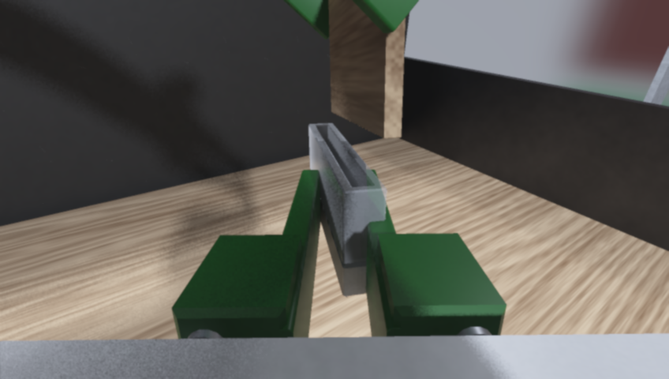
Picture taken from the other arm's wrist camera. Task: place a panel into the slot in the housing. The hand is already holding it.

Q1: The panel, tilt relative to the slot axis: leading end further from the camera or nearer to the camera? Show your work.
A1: If it were straight, the panel would be seen about 79° from end-on
It's seen about 84° from end-on
Its rear end leans 84 - 79 = 5° further from the camera, so its leading end points nearer to the camera
=> nearer
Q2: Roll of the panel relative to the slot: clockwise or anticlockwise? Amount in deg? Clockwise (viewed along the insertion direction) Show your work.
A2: Across its leading end, its midline runs from (349, 121) to (362, 121)
Matched to the slot, that would run from (349, 121) to (362, 121)
So it's rolled about 0°
=> 0°
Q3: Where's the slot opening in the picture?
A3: (336, 146)
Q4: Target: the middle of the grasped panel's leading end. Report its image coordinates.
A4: (356, 121)
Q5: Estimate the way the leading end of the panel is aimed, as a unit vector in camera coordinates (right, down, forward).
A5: [0.02, 0.95, 0.31]
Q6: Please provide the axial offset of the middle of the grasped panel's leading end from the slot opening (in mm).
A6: 8.5 mm
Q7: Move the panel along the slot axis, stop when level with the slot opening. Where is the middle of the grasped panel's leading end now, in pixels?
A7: (355, 147)
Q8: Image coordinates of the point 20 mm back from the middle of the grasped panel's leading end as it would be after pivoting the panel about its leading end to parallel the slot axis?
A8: (357, 51)
